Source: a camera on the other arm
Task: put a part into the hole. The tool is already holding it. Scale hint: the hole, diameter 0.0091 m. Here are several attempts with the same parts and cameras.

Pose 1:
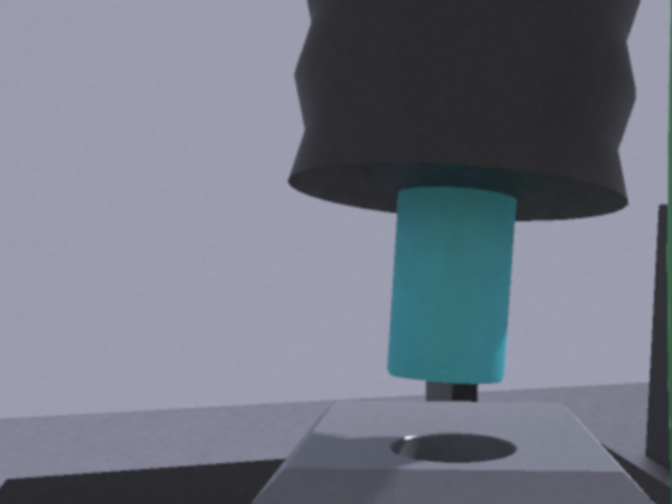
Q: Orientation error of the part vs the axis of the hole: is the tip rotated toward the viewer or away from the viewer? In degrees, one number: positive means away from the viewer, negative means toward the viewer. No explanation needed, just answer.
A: -4
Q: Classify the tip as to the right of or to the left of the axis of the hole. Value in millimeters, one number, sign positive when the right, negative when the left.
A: -1
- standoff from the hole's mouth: 5 mm

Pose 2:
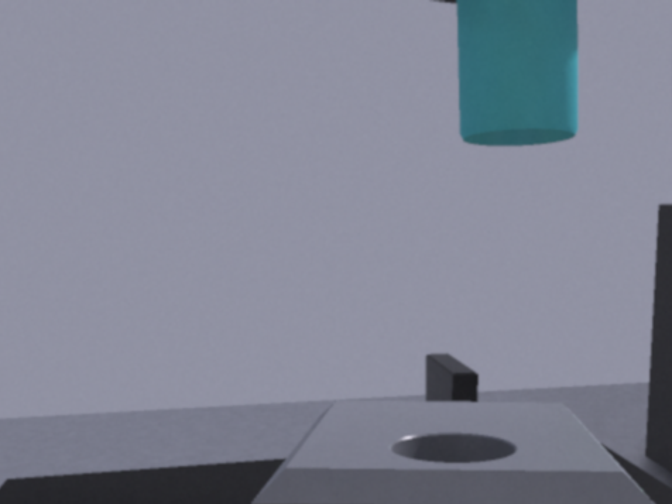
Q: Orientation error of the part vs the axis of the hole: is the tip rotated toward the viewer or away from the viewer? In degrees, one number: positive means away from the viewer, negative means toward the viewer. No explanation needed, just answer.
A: +1
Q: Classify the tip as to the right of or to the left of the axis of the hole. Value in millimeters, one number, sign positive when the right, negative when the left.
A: +4
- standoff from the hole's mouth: 23 mm

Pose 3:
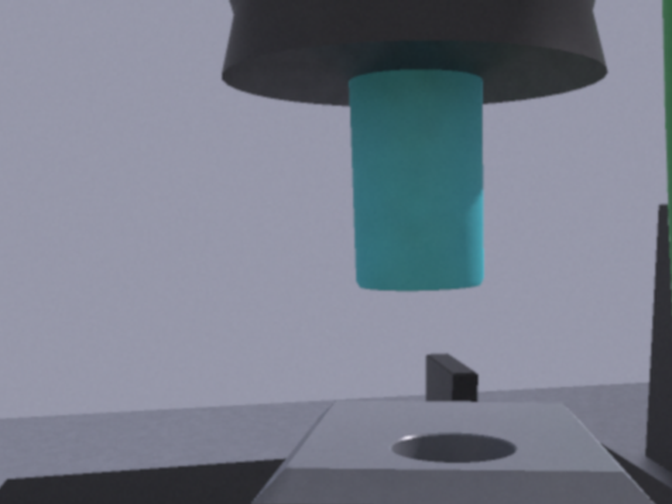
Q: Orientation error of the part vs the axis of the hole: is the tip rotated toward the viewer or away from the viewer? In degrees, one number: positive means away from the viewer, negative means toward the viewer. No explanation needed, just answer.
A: +4
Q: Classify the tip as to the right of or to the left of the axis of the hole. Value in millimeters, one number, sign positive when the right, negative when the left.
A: -2
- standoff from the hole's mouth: 12 mm
